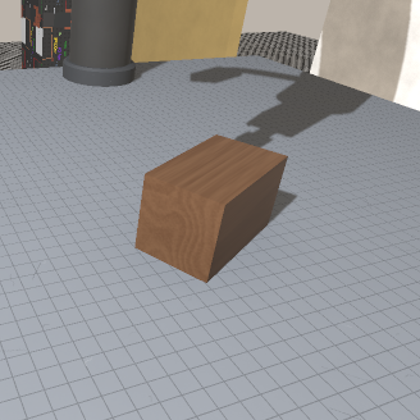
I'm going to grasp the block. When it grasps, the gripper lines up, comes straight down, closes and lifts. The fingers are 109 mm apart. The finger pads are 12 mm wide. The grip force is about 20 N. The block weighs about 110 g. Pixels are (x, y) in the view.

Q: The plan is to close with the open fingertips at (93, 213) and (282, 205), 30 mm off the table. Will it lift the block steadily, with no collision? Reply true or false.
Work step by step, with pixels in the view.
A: Way in: clear.
The fingers overlap it by 18 mm from their tips.
They meet a corner or a slope.
That's too steep for friction to hold.
Answer: false
